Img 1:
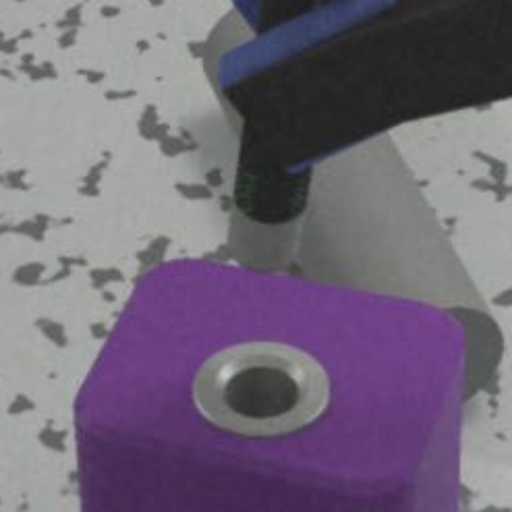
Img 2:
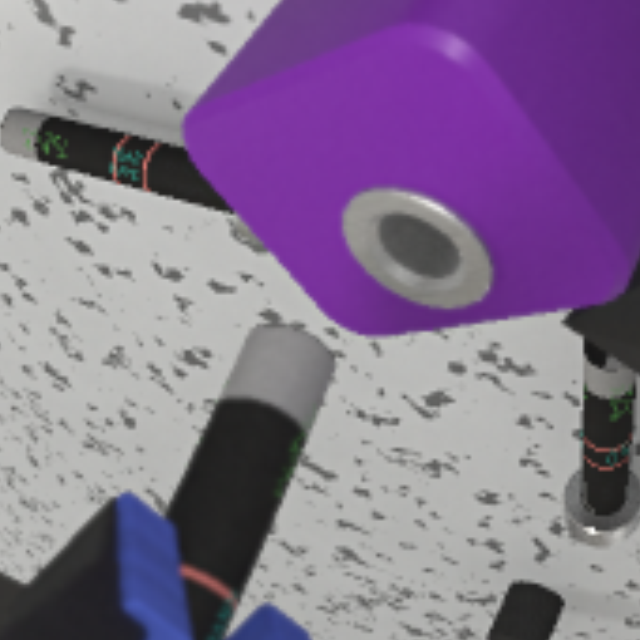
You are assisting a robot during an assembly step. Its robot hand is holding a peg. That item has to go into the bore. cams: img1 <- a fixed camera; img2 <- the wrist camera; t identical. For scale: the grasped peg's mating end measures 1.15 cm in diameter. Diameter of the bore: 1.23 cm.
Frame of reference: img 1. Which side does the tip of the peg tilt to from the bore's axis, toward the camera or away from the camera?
away

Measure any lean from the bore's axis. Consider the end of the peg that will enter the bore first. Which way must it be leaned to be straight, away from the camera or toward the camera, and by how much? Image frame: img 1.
Toward the camera, 8°

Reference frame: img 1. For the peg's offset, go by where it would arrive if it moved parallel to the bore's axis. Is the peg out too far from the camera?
Yes

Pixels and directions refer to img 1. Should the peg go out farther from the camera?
No

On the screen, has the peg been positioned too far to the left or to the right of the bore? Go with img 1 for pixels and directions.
It has been positioned too far to the right.

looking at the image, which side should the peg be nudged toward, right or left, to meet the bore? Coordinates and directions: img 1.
left

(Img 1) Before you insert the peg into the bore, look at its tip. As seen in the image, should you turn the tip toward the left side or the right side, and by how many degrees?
The right side, 7 degrees
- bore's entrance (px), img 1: (261, 386)
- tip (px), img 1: (262, 245)
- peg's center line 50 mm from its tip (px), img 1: (299, 12)
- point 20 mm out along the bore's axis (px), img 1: (259, 290)
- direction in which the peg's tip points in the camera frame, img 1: [-0.08, 0.74, 0.66]
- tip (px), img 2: (291, 353)
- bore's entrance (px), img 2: (414, 253)
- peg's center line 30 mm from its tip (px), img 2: (198, 564)
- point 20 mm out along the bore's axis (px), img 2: (344, 365)
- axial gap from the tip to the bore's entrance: 23.6 mm
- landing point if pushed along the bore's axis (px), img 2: (378, 220)
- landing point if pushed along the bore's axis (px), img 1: (264, 358)

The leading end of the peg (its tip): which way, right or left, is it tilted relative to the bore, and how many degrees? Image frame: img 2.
Left, 9°

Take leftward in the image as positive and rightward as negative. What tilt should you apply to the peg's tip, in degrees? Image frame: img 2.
-9°
